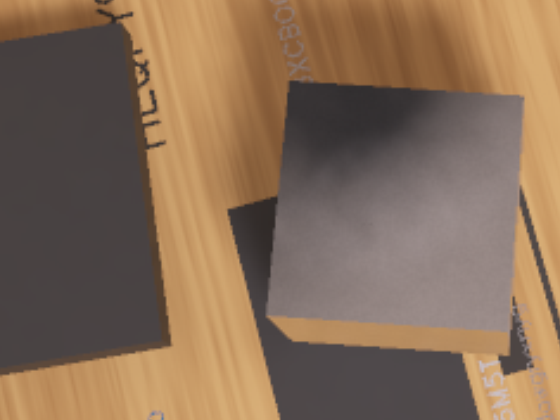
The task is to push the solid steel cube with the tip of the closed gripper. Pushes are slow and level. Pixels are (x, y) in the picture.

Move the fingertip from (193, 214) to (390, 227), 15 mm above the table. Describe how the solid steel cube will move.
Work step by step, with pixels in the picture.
In the picture, it goes mostly right.
The center of mass is at (403, 223). Projected to the push's height, it's at (405, 229).
The push's line passes through the center of mass.
Pushing right, through the center of mass, slides it with almost no turn.
Answer: It slides along with almost no turn.
